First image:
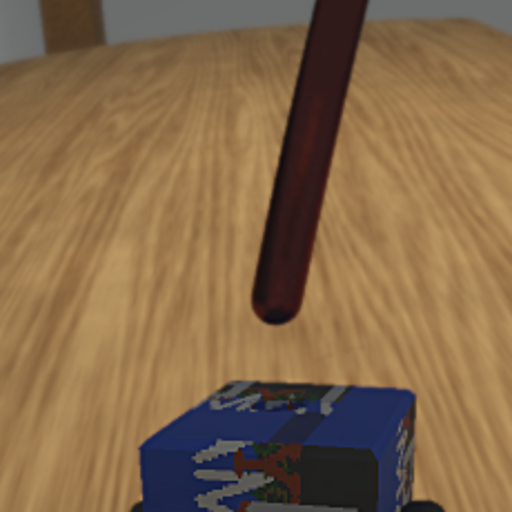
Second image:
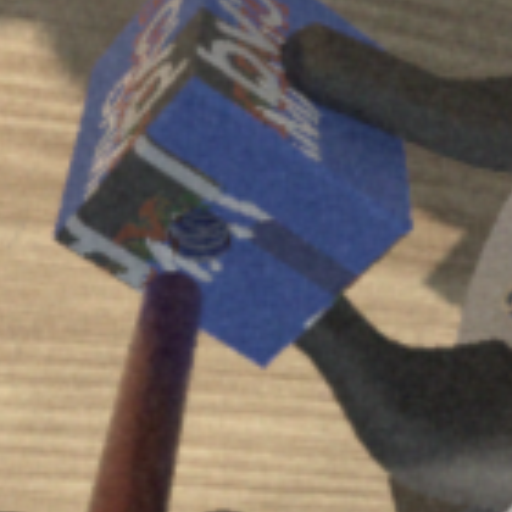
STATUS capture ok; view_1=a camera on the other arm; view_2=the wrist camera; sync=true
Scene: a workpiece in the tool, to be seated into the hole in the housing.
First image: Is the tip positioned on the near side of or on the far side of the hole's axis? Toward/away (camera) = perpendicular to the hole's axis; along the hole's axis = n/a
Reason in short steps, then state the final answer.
The first image: tip at [271, 325], hole at [277, 403]
The second image: tip at [175, 289], hole at [198, 239]
Let g be the gap along the axis, d the offset away from the first image's camera, and s the offset to the right in the first image
s ≈ -0.5 mm
In the first image it looks 8.4 mm out along the axis: 0.97 g + 0.24 d = 8.4
In the second image it looks -1.7 mm across the axis (right is positive): -0.96 d + 0.28 s = -1.7
Solving: g = 8.3 mm, d = 1.6 mm
=> far side
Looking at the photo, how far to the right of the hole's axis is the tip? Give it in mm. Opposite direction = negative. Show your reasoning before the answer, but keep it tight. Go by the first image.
Tip at [271, 325], hole at [277, 403]
Gap along the axis ≈ 8.2 mm
Pushed straight in, it lands at [272, 399]
Its miss has a component of 4.7 px left
Scale that way ≈ 9.23 px/mm
Offset = 4.7 / 9.23 = 0.5 mm
=> -0.5
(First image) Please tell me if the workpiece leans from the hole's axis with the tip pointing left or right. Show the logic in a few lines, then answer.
Tip at [271, 325]
30 mm back along its center line: [329, 55]
If it were straight, that would be at [274, 45]
The difference has a component of 55.7 px right
At about 9.65 px/mm, that's 55.7 / 9.65 = 5.8 mm
Its back end leans asin(5.8 / 30) = 11° that way, so its tip points left
=> left
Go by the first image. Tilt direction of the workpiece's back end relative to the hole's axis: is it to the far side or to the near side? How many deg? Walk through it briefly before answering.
If it were straight, the workpiece would be seen about 81° from end-on
It's seen about 87° from end-on
Its back end leans 87 - 81 = 6° to the far side, so its tip points to the near side
=> far side, 6°
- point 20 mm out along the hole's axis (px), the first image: [276, 216]
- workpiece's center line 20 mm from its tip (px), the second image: [153, 391]
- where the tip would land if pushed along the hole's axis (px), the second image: [180, 238]
